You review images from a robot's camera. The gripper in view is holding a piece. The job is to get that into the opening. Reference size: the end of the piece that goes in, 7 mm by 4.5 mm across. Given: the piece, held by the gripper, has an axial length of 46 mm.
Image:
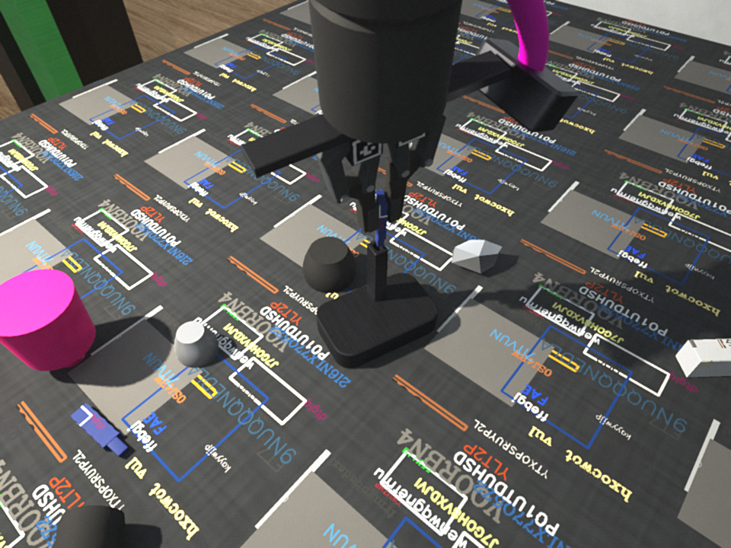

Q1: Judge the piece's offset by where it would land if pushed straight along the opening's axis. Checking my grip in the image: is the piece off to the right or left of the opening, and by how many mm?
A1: Right, 1.3 mm
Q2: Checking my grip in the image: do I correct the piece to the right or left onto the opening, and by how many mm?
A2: Left, 1.3 mm
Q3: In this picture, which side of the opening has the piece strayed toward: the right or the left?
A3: It has strayed toward the right.
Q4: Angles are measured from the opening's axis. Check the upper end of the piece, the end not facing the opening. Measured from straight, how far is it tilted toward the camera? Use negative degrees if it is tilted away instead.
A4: 11°
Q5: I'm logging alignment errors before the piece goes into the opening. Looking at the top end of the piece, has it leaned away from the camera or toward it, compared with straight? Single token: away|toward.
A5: toward
